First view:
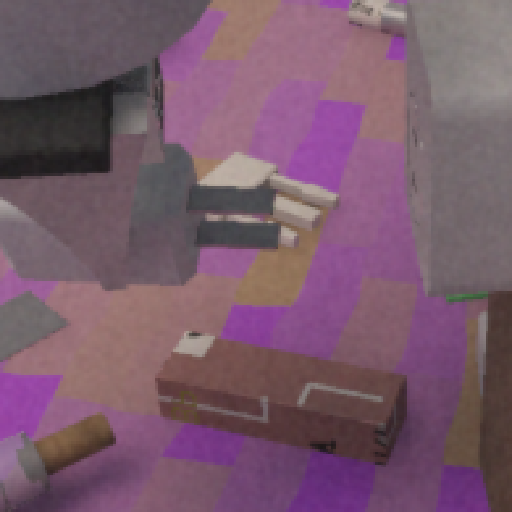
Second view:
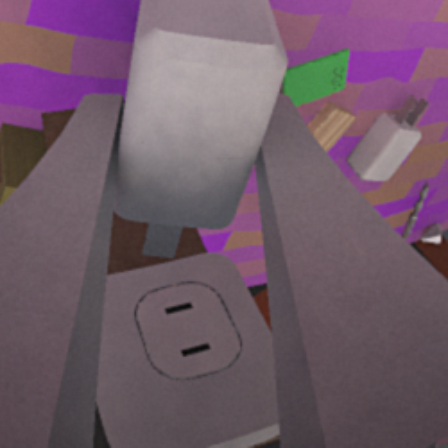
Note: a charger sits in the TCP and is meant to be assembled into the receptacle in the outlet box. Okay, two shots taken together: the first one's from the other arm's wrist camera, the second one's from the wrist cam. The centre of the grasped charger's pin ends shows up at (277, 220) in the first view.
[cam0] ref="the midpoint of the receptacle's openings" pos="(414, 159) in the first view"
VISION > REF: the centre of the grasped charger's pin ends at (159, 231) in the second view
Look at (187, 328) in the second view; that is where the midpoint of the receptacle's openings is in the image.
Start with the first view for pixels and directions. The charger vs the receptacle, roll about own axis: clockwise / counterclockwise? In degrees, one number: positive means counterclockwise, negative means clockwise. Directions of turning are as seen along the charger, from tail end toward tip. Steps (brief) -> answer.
Across its tip, its midline runs from (275, 232) to (278, 208)
Matched to the receptacle, that would run from (275, 229) to (279, 211)
So it's rolled about 18° clockwise
=> -18
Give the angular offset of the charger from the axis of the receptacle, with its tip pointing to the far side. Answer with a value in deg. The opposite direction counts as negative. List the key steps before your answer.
If it were straight, the charger would be seen about 91° from end-on
It's seen about 98° from end-on
Its tail end leans 98 - 91 = 7° to the far side, so its tip points to the near side
=> -7
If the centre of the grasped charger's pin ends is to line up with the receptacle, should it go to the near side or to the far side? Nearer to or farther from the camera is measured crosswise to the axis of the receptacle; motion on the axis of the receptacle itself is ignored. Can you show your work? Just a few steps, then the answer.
The first view: tip at (277, 220), receptacle at (414, 159)
The second view: tip at (159, 231), receptacle at (187, 328)
Let g be the gap along the axis, d the offset away from the first view's camera, and s the offset downward in the first view
s ≈ 11.1 mm
In the first view it looks 30.2 mm out along the axis: 0.99 g + 0.1 d = 30.2
In the second view it looks 21.6 mm out along the axis: 0.41 g + 0.75 d + 0.52 s = 21.6
Solving: g = 30.0 mm, d = 4.7 mm
=> Near side
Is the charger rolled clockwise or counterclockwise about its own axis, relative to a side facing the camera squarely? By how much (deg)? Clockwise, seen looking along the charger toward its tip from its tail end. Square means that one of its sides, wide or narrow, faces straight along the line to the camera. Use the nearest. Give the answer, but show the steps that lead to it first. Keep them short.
Across its tip, its midline runs from (275, 232) to (278, 208)
Square to the camera, that would run from (276, 234) to (277, 205)
So it's rolled about 35° counterclockwise
=> Counterclockwise, 35 deg
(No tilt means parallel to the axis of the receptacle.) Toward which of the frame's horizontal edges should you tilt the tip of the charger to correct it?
Toward the top edge
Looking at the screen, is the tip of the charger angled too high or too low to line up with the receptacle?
Too low
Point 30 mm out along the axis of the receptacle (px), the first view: (272, 167)
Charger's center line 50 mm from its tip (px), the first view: (40, 209)
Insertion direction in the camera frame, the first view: [0.98, -0.07, 0.17]
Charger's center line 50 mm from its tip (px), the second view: (203, 40)
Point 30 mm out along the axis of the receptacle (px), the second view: (188, 271)
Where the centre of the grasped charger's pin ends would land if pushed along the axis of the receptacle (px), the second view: (162, 293)
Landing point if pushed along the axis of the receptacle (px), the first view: (415, 211)
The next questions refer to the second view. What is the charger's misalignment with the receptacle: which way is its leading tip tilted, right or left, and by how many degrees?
Left, 9 degrees
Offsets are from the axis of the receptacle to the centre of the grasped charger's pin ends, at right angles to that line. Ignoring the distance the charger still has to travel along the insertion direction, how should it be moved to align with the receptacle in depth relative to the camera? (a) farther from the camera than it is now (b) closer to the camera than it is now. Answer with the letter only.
b
